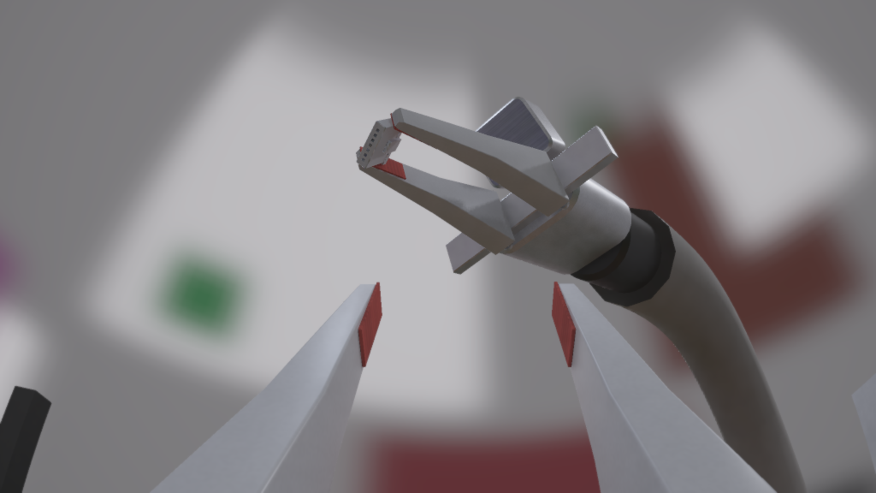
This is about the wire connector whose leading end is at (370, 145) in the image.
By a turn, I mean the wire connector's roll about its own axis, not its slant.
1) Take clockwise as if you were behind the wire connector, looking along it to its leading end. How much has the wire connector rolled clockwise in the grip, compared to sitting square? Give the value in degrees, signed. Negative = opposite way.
16.2
